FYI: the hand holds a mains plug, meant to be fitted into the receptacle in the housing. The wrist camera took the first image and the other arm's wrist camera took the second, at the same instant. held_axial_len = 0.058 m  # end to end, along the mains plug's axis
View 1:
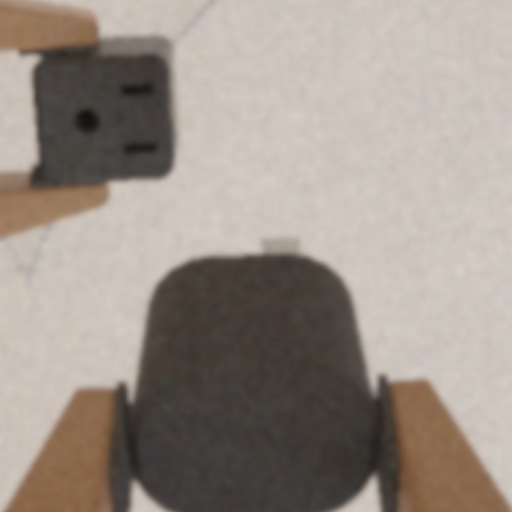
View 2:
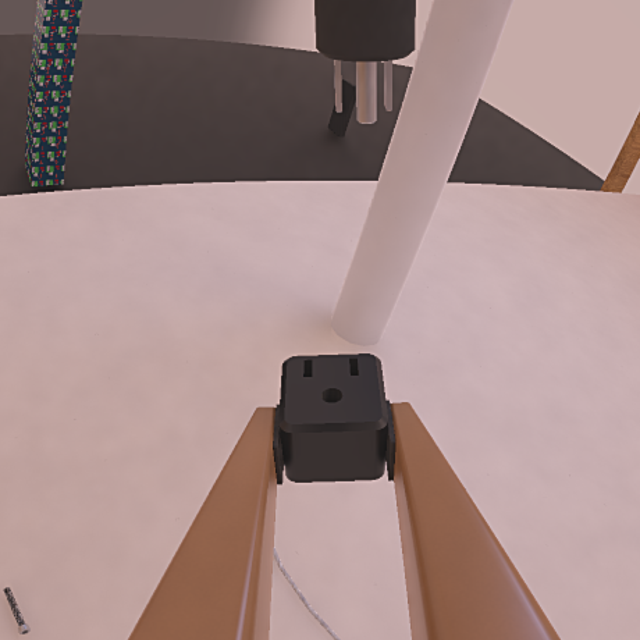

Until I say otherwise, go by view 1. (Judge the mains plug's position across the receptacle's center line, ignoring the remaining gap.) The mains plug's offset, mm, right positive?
29 mm

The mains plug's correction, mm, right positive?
-29 mm

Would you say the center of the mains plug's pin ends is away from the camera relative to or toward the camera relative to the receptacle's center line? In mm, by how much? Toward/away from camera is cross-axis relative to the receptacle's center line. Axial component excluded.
away, 6 mm

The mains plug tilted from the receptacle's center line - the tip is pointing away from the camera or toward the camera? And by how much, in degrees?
0°
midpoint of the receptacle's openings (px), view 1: (114, 120)
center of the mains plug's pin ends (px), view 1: (249, 277)
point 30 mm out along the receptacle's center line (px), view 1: (100, 161)
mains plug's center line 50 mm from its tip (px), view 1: (253, 422)
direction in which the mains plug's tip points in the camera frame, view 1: [0.05, -0.36, 0.93]
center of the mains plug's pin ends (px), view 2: (364, 114)
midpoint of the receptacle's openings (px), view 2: (331, 380)
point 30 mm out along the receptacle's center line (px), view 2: (328, 287)
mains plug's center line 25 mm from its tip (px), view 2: (363, 17)
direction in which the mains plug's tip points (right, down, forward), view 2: [0.04, 0.77, 0.63]
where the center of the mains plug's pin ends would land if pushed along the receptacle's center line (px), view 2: (364, 317)
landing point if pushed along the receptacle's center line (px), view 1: (246, 164)
